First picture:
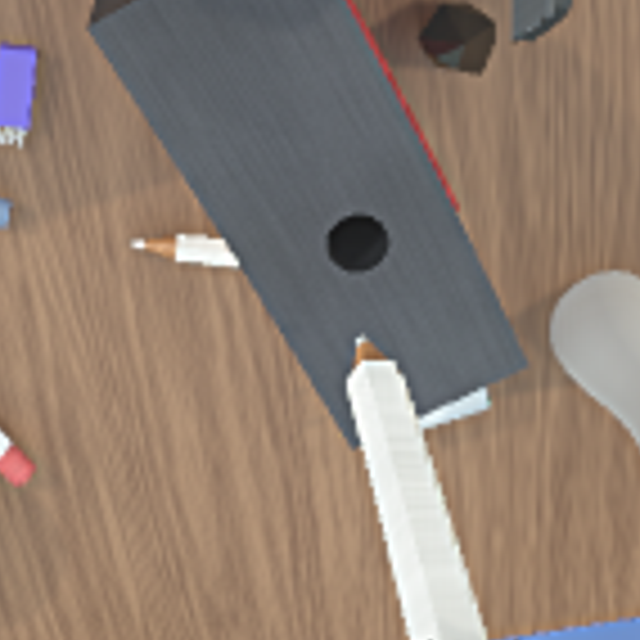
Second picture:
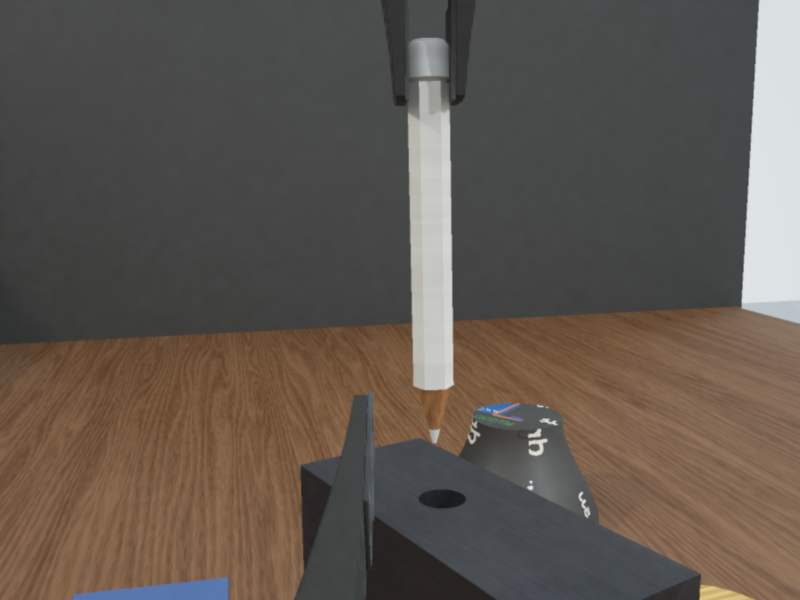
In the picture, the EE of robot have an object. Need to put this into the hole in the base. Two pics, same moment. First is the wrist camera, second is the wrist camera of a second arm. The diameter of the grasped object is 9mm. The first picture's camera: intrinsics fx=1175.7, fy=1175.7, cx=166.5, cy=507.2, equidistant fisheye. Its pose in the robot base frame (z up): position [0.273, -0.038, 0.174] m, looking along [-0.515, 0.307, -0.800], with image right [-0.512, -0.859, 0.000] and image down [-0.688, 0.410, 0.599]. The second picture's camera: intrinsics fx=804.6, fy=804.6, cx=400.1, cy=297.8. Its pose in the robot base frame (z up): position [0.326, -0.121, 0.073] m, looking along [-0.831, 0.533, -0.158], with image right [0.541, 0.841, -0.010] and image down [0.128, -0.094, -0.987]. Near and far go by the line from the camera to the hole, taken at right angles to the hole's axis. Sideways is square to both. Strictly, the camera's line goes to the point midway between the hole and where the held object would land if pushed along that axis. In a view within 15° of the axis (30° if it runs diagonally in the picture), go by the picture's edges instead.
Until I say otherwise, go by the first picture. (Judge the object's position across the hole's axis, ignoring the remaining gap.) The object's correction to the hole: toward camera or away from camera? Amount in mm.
Toward camera, 12 mm.

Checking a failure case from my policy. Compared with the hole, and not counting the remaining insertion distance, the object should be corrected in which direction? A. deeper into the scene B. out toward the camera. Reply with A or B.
B
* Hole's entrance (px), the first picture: (357, 243)
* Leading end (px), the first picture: (362, 338)
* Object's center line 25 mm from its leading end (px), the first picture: (388, 425)
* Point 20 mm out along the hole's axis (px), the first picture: (376, 299)
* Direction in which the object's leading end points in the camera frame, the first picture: [-0.01, -0.61, 0.79]
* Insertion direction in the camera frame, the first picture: [0.00, -0.60, 0.80]
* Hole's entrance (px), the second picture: (442, 498)
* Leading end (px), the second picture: (434, 442)
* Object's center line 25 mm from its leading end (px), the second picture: (432, 334)
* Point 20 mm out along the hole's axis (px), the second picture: (441, 408)
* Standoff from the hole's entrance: 0.8 cm
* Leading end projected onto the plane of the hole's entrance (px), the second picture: (434, 476)
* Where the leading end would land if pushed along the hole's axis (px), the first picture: (355, 314)

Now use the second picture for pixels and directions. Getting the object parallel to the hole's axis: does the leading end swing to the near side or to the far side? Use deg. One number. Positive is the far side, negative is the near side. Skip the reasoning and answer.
1

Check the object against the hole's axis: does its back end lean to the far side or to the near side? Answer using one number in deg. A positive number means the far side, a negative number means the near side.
1
